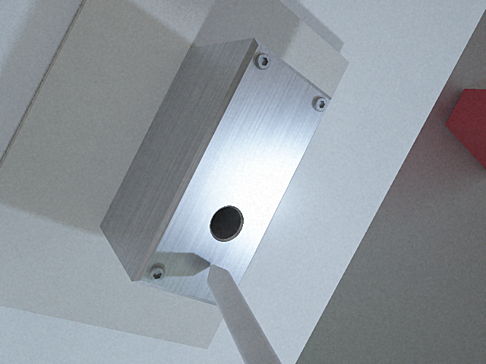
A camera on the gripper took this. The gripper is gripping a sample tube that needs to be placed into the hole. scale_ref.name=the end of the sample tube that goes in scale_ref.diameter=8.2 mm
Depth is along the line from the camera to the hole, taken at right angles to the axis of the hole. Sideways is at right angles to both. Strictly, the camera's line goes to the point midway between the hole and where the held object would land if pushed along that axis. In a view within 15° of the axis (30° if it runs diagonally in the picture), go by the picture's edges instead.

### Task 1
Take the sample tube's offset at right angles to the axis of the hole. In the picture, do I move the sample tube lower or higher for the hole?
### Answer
Move it higher in the picture.
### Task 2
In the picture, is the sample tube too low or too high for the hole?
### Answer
It's too low in the picture.
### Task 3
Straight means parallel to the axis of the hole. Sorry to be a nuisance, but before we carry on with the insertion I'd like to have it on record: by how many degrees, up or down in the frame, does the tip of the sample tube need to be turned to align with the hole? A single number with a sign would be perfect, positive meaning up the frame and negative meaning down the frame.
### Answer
-12°
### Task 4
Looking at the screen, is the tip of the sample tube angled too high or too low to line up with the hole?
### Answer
Too high
